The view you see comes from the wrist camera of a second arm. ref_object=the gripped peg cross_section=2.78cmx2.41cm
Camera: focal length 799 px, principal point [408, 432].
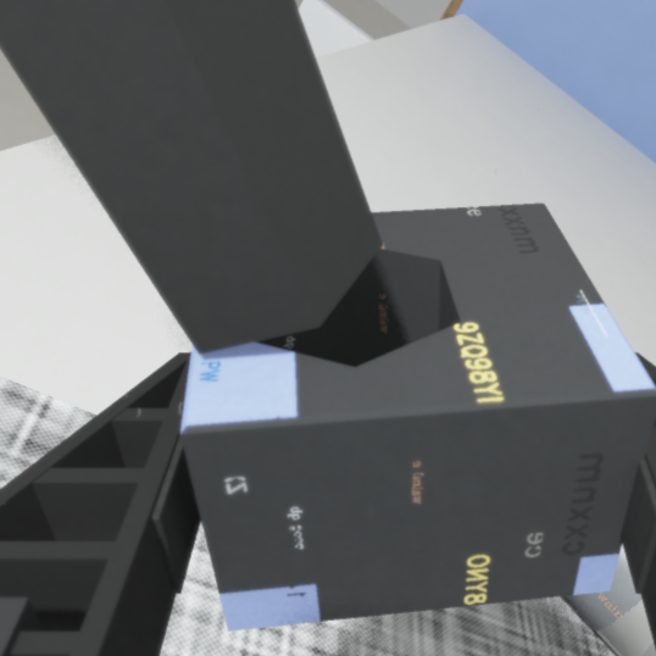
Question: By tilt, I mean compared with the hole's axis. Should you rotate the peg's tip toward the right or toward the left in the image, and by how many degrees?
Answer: Toward the left, 16.6°
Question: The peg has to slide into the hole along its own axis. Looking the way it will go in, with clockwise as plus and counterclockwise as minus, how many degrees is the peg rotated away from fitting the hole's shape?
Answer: -22.5°
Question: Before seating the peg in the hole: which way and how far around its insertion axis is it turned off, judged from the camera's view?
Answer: counterclockwise 22.5°
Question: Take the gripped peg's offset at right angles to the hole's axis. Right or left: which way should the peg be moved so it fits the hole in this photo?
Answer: right
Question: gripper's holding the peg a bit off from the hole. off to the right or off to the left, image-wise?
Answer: to the left
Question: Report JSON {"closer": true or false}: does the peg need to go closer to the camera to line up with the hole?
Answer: {"closer": false}
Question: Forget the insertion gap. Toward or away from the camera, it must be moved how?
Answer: Away from the camera
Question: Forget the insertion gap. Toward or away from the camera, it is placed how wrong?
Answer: Too much toward the camera
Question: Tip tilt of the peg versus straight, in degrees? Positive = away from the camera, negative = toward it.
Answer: +6.1°
